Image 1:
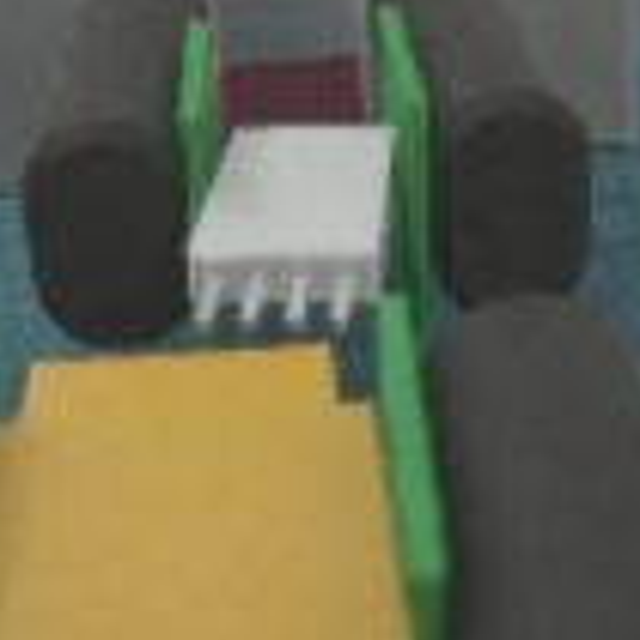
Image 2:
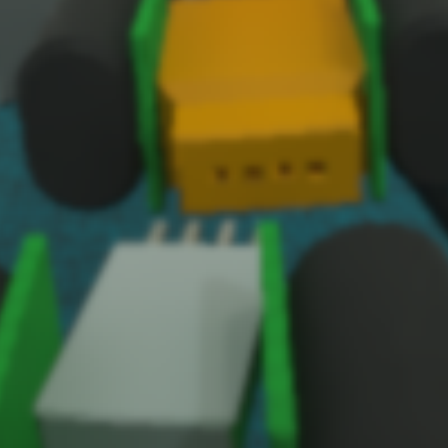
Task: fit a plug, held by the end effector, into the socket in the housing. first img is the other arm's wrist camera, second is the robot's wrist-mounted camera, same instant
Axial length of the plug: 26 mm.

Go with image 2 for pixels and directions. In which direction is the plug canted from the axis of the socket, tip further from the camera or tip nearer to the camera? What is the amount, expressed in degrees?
0°
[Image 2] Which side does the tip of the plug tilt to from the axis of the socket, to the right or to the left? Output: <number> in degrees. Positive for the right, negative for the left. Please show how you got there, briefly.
Tip at (212, 226)
20 mm back along its center line: (156, 383)
If it were straight, that would be at (207, 383)
The difference has a component of 51.8 px to the left
At about 17.13 px/mm, that's 51.8 / 17.13 = 3.0 mm
Its rear end leans asin(3.0 / 20) = 9° that way, so its tip points to the right
So: 9
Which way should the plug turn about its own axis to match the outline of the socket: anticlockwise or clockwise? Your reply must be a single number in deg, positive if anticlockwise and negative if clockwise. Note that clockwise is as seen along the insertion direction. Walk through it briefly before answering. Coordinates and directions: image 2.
Across its tip, its midline runs from (156, 225) to (269, 226)
Matched to the socket, that would run from (156, 225) to (269, 226)
So it's rolled about 0°
So: 0
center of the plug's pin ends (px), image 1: (269, 327)
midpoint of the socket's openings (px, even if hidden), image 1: (187, 411)
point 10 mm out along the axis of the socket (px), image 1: (191, 319)
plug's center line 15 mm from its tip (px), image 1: (299, 214)
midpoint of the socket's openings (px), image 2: (268, 172)
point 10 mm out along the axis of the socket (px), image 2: (273, 230)
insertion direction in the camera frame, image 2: [0.00, -0.25, 0.97]
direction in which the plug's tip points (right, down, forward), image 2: [0.16, -0.26, 0.95]
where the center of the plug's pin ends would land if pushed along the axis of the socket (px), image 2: (214, 176)
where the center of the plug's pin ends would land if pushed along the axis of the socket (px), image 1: (273, 406)
